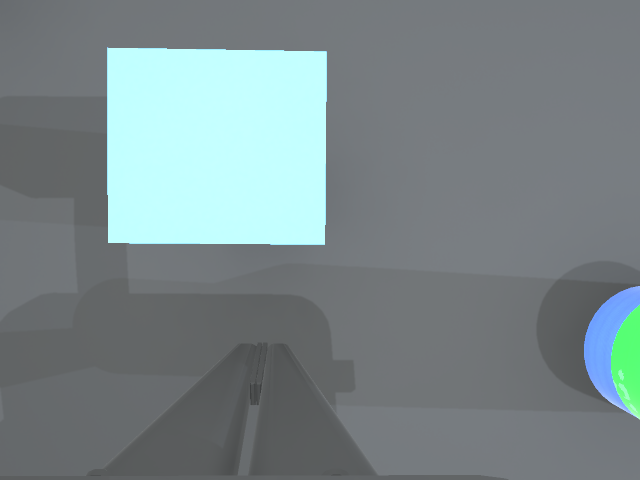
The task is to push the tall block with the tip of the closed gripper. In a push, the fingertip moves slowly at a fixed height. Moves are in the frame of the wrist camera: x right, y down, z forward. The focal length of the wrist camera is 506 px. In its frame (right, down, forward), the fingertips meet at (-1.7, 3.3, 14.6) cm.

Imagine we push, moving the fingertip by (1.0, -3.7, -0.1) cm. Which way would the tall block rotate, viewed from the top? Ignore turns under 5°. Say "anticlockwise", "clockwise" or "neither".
anticlockwise
